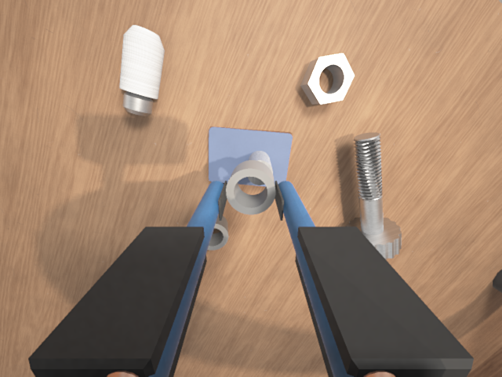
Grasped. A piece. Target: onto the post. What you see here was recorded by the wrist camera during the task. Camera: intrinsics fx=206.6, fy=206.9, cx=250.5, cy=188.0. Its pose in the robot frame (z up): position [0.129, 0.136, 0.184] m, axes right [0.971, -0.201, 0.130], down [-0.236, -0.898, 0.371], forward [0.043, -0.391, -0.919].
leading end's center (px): (252, 181)
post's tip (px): (259, 173)
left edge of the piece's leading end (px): (230, 181)
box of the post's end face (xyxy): [246, 160, 272, 185]
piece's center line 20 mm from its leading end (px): (250, 192)
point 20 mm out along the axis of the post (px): (260, 182)
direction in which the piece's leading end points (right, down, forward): [0.05, -0.36, 0.93]
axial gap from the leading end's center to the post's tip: 8 mm
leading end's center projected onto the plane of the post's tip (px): (252, 177)
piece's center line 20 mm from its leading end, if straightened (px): (251, 192)
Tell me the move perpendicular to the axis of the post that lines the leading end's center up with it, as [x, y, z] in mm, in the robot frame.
[5.8, 2.2, 0.8]
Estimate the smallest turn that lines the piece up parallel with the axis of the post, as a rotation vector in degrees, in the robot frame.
[0, 2, 0]
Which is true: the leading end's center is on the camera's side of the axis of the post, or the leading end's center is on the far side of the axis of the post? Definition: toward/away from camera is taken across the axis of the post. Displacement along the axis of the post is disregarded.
far side
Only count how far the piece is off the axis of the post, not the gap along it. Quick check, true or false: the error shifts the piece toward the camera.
False
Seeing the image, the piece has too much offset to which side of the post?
The left
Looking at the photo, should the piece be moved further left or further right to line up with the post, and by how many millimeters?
Further right, 5 mm
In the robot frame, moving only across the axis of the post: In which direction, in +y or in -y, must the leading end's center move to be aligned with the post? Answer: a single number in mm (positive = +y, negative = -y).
2
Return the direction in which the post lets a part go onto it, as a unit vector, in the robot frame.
[0.15, -0.04, -0.99]
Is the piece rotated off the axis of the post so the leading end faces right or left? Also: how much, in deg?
right, 2°
